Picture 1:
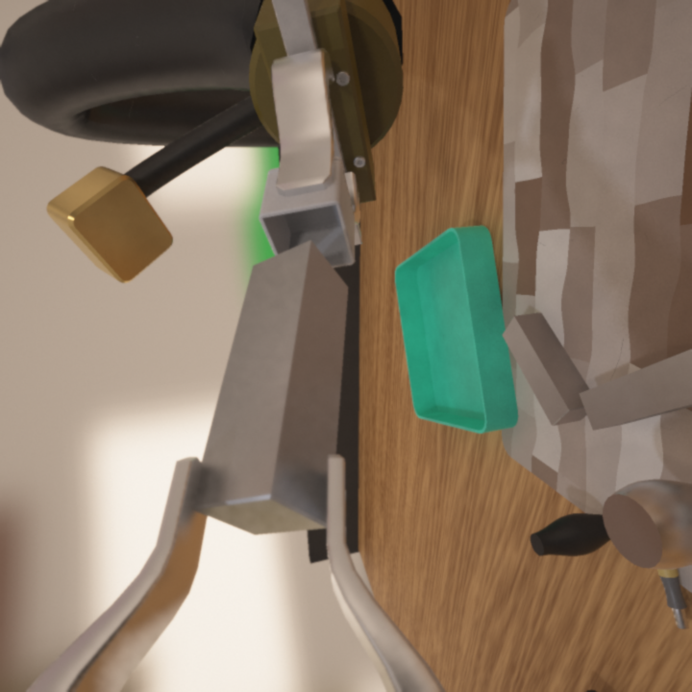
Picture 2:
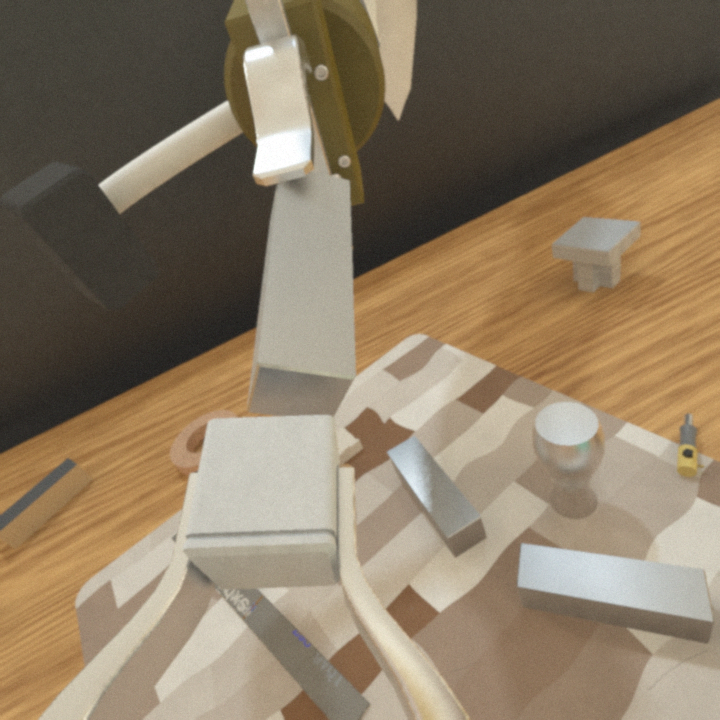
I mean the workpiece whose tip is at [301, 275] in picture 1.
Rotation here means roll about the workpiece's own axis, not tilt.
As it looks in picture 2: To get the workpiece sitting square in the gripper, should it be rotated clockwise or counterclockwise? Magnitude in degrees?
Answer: counterclockwise, 30°
